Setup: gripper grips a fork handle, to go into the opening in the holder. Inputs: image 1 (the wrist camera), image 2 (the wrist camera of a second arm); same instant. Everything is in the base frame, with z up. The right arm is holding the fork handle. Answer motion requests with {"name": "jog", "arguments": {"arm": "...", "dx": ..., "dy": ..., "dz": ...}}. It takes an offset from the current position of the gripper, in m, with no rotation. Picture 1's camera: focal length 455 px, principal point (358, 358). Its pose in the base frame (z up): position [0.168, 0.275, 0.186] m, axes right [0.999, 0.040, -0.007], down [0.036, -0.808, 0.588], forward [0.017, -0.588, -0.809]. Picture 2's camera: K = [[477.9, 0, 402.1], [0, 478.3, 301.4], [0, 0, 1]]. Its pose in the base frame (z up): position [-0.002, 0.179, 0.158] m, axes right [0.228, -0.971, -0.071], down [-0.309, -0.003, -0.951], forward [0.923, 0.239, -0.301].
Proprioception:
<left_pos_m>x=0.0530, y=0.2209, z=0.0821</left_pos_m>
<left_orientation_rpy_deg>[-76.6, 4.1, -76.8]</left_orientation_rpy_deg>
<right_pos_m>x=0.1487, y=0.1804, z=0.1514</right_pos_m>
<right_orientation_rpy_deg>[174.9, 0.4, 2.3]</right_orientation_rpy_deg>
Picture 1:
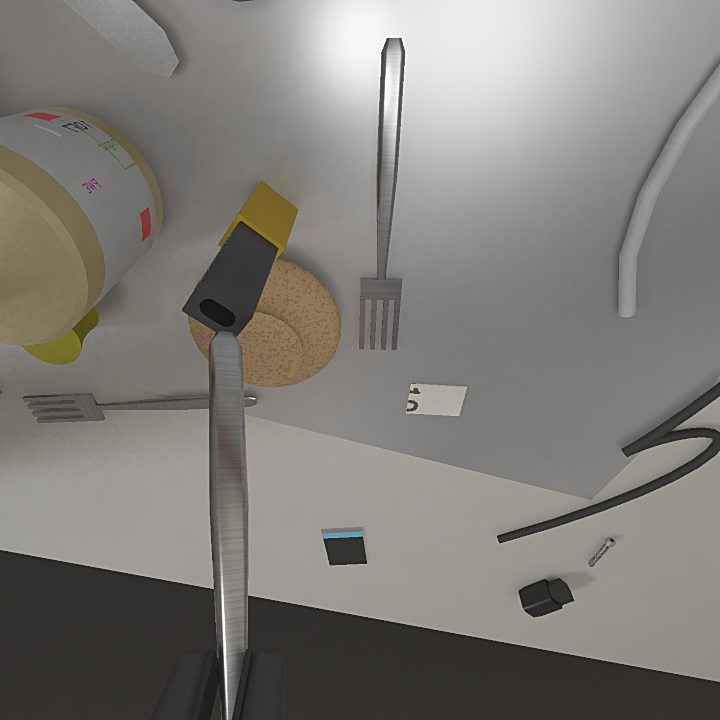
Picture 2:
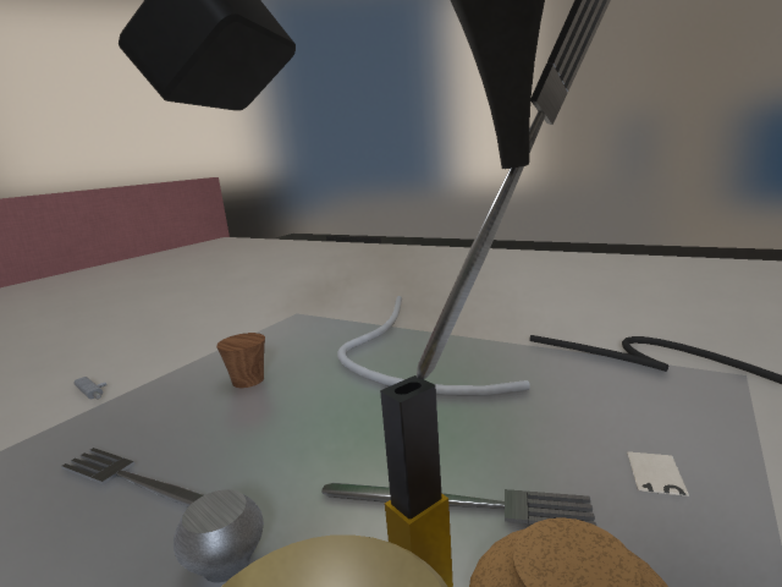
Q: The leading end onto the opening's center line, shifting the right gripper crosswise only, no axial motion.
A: {"name": "jog", "arguments": {"arm": "right", "dx": -0.0021, "dy": 0.0043, "dz": 0.0000}}
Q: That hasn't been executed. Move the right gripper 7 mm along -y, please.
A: {"name": "jog", "arguments": {"arm": "right", "dx": 0.0000, "dy": -0.0070, "dz": 0.0000}}
